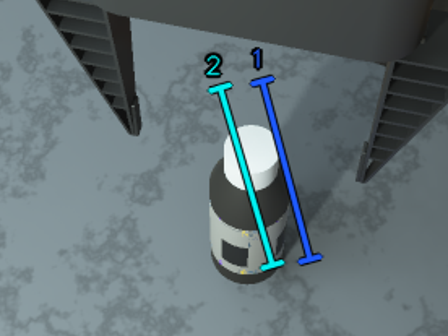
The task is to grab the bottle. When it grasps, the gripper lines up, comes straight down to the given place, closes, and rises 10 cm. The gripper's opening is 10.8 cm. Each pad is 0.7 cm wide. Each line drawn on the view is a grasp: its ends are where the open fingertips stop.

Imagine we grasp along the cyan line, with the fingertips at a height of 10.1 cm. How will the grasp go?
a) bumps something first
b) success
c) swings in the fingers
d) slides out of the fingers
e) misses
b
